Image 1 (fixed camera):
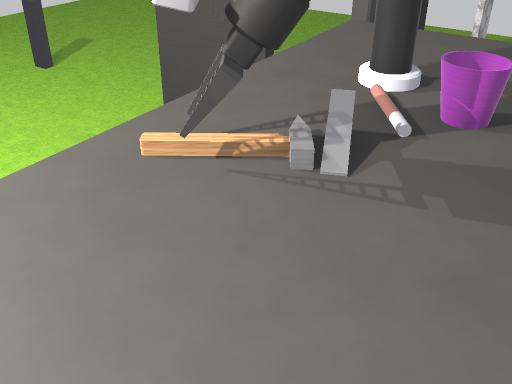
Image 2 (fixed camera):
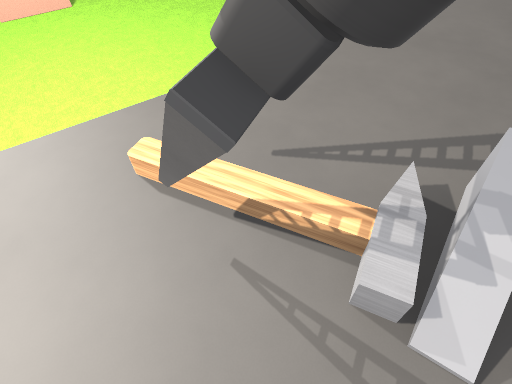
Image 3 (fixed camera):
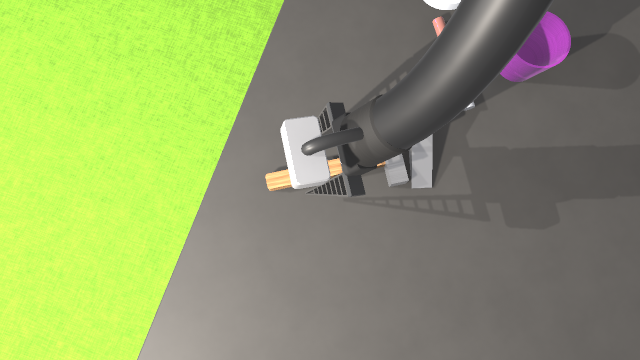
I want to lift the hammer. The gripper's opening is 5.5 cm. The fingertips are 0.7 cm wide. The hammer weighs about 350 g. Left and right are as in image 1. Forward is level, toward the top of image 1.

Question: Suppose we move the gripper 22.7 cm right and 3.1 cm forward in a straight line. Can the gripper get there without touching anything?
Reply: No.
